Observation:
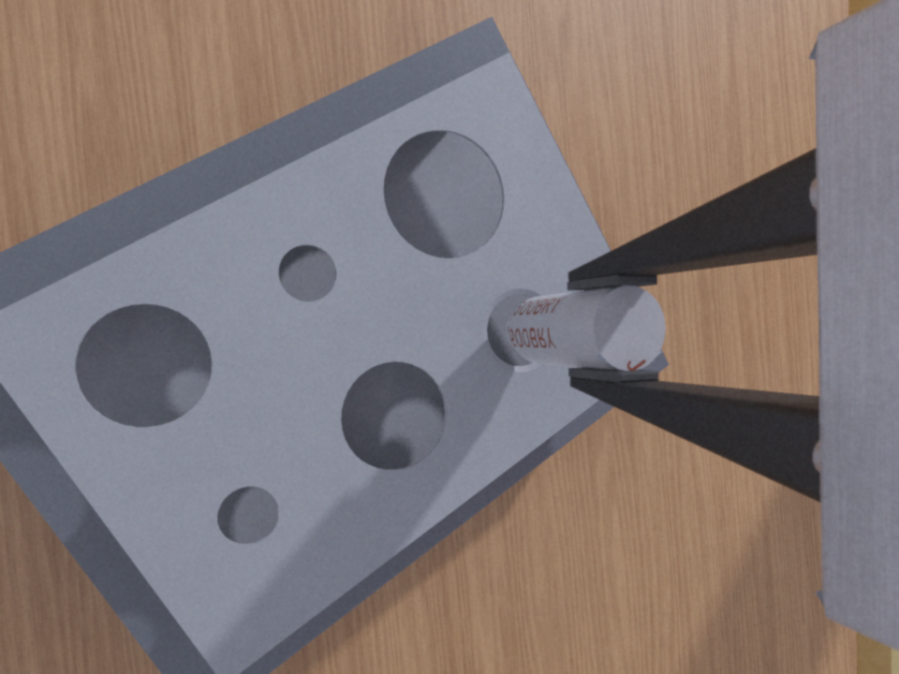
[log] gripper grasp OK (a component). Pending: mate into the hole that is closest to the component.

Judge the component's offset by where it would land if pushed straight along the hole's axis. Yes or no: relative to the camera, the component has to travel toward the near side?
No
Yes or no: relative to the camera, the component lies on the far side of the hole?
No
